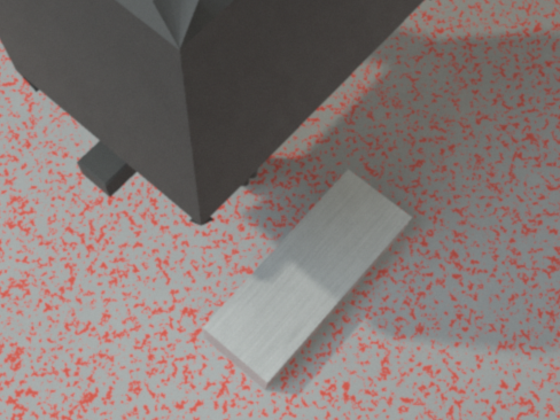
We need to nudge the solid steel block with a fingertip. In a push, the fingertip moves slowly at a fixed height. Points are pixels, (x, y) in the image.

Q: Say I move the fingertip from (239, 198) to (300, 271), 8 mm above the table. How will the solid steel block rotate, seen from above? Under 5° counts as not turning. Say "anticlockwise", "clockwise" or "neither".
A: neither
